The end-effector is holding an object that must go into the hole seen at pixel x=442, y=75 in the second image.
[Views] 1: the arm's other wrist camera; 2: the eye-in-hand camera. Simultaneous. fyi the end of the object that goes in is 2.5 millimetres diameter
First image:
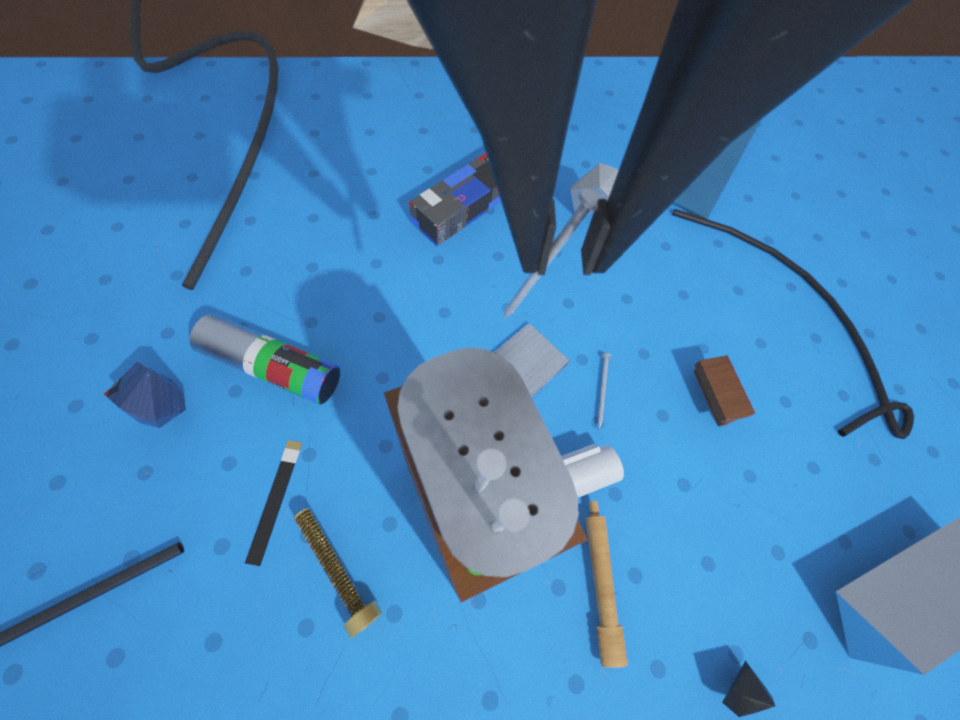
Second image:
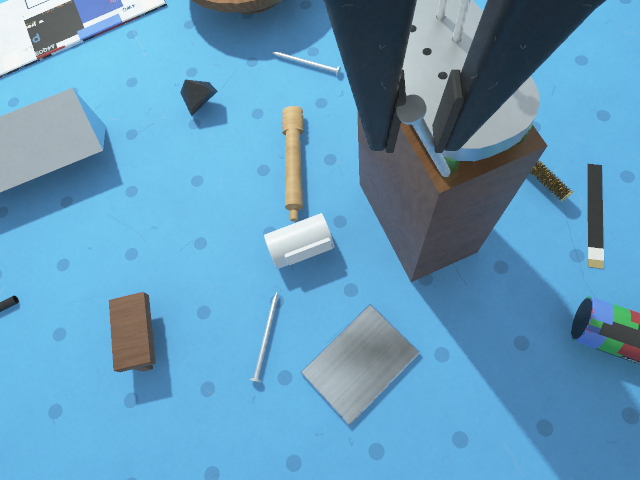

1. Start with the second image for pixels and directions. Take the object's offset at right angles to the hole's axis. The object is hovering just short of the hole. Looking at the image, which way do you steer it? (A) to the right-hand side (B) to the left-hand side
B
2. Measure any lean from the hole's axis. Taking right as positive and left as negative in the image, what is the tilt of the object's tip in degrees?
15°
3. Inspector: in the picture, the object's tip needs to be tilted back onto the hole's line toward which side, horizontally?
Left
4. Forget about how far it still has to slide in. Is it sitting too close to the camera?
Yes
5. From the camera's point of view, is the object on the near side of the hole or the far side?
The near side.
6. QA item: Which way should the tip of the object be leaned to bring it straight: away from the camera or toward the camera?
The tip should be leaned 14° toward the camera.
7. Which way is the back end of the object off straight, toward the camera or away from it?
Toward the camera, by 14°.
